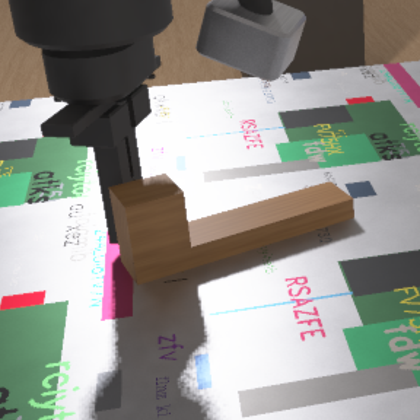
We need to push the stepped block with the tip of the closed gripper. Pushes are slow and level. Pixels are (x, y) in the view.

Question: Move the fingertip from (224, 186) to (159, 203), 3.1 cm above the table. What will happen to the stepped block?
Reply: It slides along with almost no turn.
